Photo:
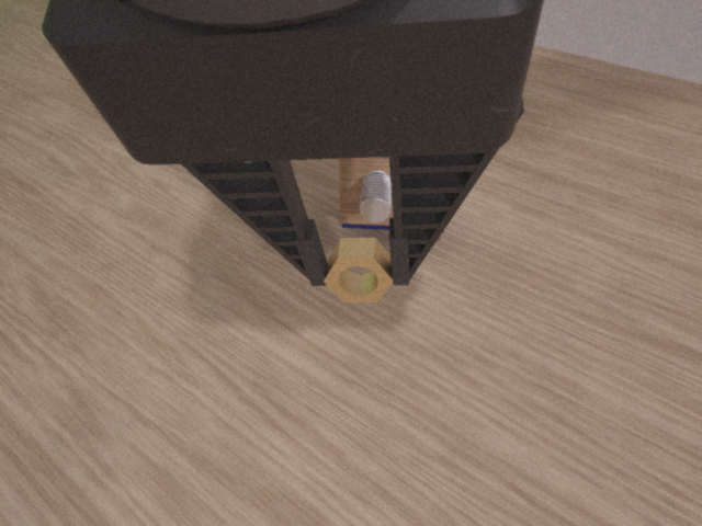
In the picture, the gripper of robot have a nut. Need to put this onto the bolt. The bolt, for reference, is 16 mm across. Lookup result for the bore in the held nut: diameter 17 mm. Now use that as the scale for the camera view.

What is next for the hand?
Move the nut 4.6 mm right. Then slide it straight on.
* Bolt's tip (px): [374, 211]
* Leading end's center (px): [360, 260]
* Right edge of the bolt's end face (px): [389, 212]
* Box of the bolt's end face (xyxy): [360, 199, 389, 222]
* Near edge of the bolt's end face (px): [376, 199]
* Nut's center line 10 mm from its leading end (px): [358, 275]
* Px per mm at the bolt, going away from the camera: 1.6
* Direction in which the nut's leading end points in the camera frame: [0.08, -0.67, 0.74]
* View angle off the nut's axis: 41.1 degrees
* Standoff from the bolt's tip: 35.9 mm
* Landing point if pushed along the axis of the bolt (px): [365, 210]
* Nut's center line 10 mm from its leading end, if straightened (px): [358, 275]
